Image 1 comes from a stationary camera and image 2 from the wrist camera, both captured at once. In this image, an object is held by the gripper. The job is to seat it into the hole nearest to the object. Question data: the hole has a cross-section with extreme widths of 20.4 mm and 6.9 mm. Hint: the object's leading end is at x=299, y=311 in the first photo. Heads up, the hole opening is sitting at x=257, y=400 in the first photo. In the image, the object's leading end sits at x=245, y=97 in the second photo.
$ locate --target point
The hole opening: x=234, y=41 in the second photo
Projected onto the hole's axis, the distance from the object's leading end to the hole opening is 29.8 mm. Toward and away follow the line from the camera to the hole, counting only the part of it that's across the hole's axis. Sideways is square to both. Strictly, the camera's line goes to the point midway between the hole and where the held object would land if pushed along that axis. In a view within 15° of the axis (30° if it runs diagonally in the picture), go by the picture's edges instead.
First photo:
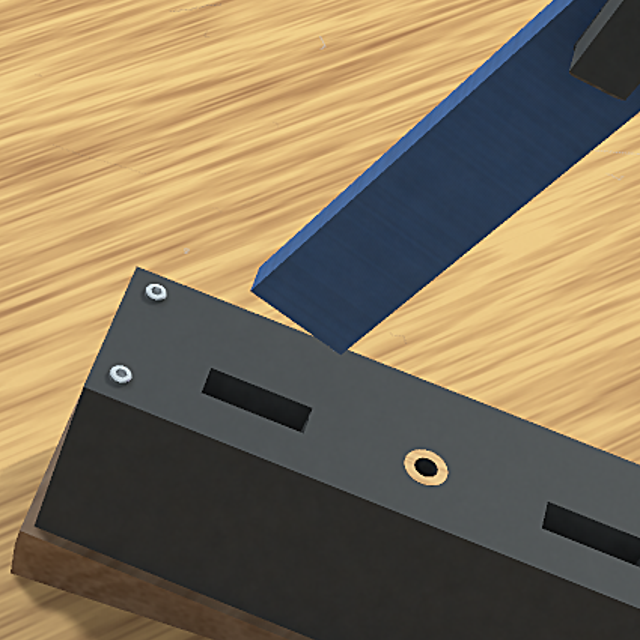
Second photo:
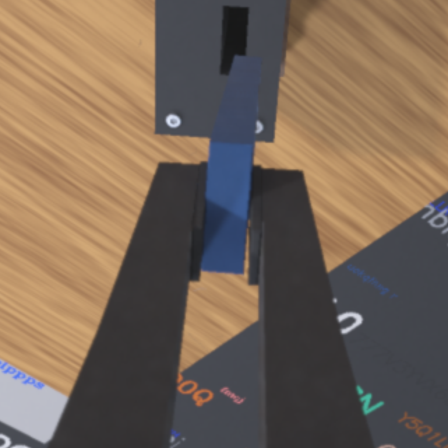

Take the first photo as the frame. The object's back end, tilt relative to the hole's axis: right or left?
Right
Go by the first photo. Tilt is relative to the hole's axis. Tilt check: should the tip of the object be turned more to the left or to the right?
right
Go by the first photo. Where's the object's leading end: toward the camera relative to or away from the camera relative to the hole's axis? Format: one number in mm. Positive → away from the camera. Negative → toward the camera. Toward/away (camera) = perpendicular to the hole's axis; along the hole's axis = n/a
-4.5
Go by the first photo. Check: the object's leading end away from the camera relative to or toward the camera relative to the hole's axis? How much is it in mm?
Toward, 4.5 mm
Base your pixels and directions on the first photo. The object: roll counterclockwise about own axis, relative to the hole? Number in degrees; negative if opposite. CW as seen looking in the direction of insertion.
0
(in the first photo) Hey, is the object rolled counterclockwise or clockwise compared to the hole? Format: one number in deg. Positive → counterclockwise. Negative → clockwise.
0
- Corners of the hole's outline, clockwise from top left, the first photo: x=211, y=367, x=312, y=408, x=303, y=433, x=201, y=392
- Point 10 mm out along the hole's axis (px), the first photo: x=272, y=366
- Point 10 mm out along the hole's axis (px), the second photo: x=231, y=58
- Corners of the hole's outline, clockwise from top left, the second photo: x=222, y=5, x=249, y=7, x=244, y=76, x=219, y=74
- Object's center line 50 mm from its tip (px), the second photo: x=237, y=145
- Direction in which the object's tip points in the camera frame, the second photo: [0.07, -0.24, 0.97]
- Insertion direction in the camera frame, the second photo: [0.08, -0.53, 0.84]
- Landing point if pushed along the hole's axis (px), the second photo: x=251, y=42
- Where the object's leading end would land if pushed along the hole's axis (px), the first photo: x=250, y=417
